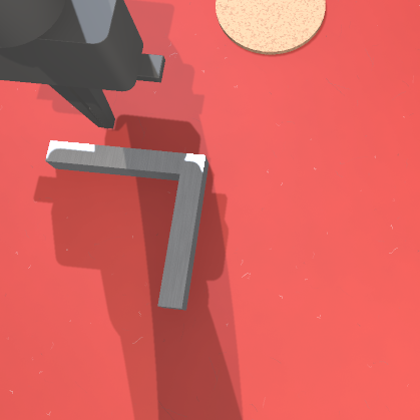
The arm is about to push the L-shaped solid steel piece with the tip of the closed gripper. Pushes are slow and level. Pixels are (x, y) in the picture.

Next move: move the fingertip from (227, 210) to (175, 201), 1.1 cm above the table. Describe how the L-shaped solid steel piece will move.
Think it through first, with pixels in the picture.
In the picture, it goes mostly left.
The center of mass is at (152, 196).
The push's line passes through the center of mass.
Pushing left, through the center of mass, slides it with almost no turn.
Answer: It slides along with almost no turn.
